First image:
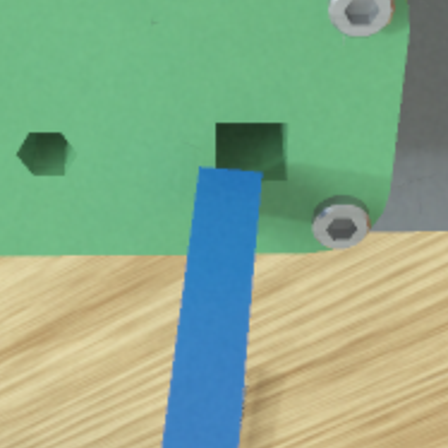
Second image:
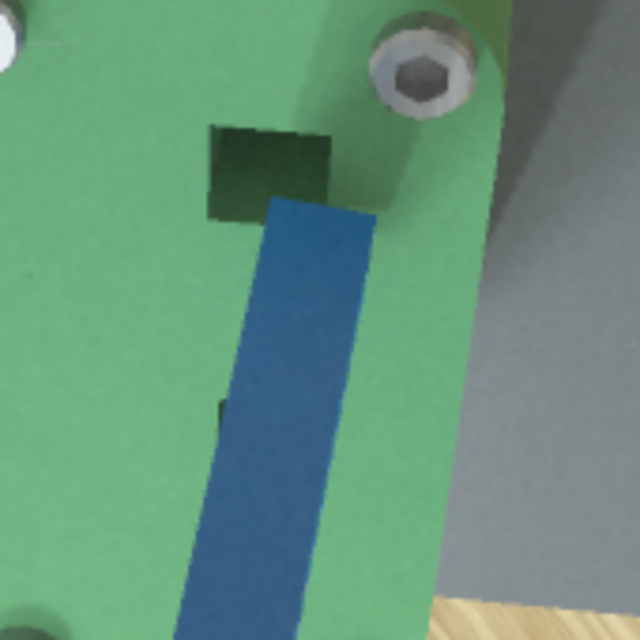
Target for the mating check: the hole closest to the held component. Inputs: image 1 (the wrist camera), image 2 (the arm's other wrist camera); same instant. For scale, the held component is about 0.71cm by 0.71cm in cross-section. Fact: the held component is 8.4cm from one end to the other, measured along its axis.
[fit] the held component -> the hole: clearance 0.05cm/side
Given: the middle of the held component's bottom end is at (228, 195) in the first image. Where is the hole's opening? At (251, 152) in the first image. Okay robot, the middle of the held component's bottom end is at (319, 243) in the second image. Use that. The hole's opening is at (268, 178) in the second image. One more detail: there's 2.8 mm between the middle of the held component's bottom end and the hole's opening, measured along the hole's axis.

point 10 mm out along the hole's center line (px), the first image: (254, 209)
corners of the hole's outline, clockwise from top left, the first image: (216, 123), (288, 122), (285, 181), (215, 181)
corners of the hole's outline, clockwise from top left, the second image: (209, 124), (331, 135), (325, 231), (207, 220)
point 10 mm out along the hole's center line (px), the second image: (252, 283)
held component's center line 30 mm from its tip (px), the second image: (243, 607)
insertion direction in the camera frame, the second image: [0.11, -0.84, 0.53]
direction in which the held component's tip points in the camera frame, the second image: [0.17, -0.88, 0.45]
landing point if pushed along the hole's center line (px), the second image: (323, 214)
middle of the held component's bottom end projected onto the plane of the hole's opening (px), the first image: (228, 180)
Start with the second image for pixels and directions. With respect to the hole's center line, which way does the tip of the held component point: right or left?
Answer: right
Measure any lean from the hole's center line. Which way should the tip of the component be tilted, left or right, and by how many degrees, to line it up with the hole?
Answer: Left, 3 degrees
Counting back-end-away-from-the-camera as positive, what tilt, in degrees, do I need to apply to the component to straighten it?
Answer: -5 degrees
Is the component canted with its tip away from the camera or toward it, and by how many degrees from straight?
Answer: Tip toward the camera, 5°
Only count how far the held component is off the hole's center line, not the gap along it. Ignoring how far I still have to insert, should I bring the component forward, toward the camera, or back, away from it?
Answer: I should bring it forward.
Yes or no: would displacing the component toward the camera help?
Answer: Yes
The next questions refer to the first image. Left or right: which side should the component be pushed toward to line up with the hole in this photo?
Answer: right
